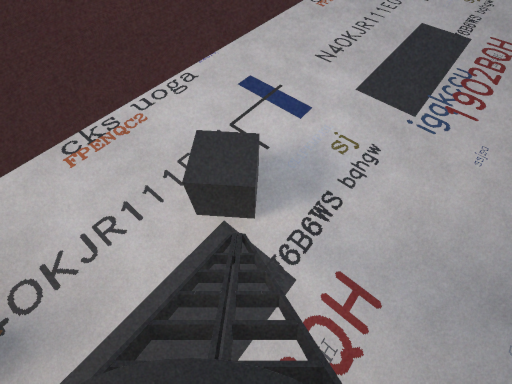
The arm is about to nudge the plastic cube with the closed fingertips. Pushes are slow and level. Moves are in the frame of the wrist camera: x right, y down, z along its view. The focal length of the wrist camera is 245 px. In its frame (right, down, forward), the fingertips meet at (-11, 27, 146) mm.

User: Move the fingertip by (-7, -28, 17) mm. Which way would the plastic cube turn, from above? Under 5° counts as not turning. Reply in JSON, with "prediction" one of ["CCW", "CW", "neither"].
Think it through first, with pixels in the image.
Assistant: The push goes from (237, 236) to (229, 190).
In the image, it goes mostly up.
The center of mass is at (226, 176).
The push's line passes through the center of mass.
Pushing up, through the center of mass, slides it with almost no turn.
Answer: {"prediction": "neither"}

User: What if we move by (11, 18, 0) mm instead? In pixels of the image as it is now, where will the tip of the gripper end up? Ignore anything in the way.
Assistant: (255, 266)
